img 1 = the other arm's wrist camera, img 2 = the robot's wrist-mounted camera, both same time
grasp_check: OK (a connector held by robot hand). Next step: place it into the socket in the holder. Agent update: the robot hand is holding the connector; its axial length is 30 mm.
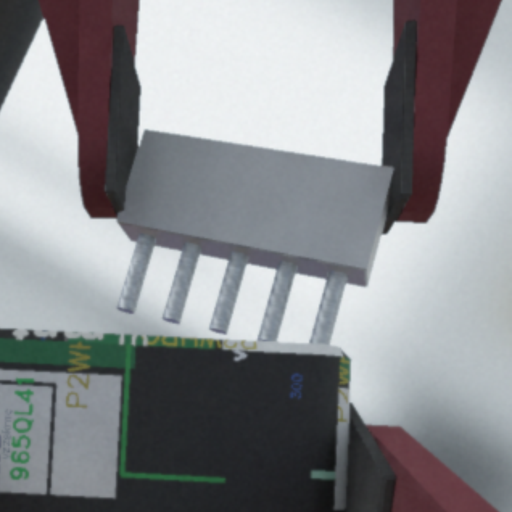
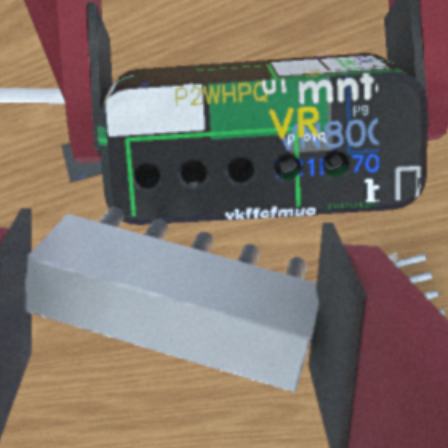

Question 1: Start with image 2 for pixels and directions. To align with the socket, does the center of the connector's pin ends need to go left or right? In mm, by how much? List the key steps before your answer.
Leading end at (204, 240), socket at (241, 170)
Gap along the axis ≈ 4.0 mm
Pushed straight in, it lands at (204, 232)
Its miss has a component of 43.2 px left
Scale that way ≈ 5.86 px/mm
Offset = 43.2 / 5.86 = 7.4 mm
Answer: 7.4 mm right
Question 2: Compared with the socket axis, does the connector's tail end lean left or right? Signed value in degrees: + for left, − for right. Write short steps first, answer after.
Leading end at (204, 240)
30 mm back along its center line: (159, 324)
If it were straight, that would be at (207, 310)
The difference has a component of 50.1 px left
At about 7.21 px/mm, that's 50.1 / 7.21 = 6.9 mm
Its tail end leans asin(6.9 / 30) = 13° that way, so its leading end points right
Answer: +13
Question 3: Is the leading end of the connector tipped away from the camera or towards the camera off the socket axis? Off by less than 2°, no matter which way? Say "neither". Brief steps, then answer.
Leading end at (204, 240)
30 mm back along its center line: (159, 324)
If it were straight, that would be at (207, 310)
The difference has a component of 11.7 px away from the camera
At about 6.67 px/mm, that's 11.7 / 6.67 = 1.8 mm
Its tail end leans asin(1.8 / 30) = 3° that way, so its leading end points towards the camera
Answer: Towards
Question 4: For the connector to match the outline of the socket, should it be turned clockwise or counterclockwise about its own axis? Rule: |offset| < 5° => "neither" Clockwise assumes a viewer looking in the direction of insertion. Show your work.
Across its leading end, its midline runs from (107, 213) to (306, 268)
Matched to the socket, that would run from (106, 237) to (309, 242)
So it's rolled about 15° clockwise
Answer: Counterclockwise
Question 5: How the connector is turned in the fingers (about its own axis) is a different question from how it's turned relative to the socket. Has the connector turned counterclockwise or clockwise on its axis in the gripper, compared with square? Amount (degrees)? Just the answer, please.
8° clockwise
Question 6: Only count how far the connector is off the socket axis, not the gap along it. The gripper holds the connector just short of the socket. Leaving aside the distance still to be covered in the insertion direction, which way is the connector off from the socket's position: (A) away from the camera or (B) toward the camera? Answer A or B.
A
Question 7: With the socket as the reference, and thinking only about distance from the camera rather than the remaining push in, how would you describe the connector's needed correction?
Closer to the camera
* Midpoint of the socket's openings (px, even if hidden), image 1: (176, 347)
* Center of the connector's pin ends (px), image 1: (217, 331)
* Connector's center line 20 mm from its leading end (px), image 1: (250, 215)
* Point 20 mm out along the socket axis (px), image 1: (182, 214)
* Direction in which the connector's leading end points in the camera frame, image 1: [-0.28, 0.95, -0.12]
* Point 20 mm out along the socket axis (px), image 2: (247, 204)
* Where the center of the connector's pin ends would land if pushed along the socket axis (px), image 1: (216, 356)
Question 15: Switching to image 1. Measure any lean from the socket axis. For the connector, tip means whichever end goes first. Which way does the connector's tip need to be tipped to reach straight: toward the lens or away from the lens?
Away from the lens, by 5°.
